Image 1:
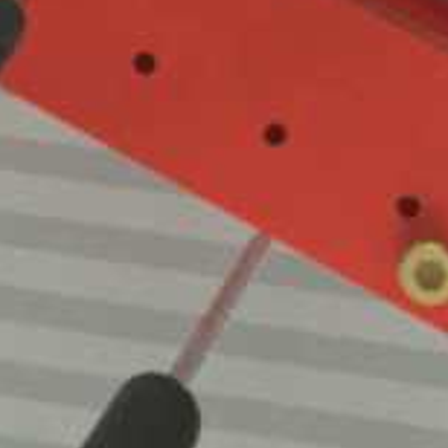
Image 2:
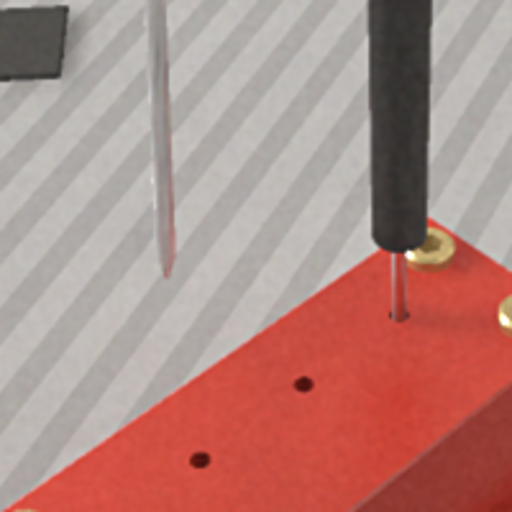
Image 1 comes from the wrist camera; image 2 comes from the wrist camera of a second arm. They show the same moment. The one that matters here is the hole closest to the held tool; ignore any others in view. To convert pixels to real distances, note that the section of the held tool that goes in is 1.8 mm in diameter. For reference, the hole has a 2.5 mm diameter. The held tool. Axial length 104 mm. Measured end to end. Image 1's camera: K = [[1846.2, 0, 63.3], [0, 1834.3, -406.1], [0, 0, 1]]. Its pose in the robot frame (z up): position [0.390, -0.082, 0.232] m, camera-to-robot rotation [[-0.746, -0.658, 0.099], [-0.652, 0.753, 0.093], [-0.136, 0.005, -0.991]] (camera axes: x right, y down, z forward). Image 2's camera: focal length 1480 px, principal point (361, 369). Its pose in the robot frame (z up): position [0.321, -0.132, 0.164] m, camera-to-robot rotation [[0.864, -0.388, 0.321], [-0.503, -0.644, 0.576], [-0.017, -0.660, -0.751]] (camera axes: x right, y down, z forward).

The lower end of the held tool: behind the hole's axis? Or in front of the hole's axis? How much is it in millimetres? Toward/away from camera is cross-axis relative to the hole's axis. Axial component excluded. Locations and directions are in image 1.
0 mm
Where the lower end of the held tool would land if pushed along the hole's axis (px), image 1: (275, 138)
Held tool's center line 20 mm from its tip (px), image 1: (221, 309)
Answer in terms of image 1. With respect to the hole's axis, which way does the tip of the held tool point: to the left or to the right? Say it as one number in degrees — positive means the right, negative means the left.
+10
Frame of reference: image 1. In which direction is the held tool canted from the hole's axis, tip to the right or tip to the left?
Right
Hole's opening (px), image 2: (200, 460)
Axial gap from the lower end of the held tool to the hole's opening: 29 mm
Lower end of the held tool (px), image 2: (167, 279)
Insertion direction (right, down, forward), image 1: [0.14, -0.01, 0.99]
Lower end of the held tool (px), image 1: (268, 231)
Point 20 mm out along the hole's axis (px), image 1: (270, 195)
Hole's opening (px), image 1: (275, 134)
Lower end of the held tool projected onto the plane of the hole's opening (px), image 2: (196, 459)
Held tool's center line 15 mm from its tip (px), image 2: (161, 146)
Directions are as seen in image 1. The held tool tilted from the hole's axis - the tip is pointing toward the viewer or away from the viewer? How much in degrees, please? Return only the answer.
0°
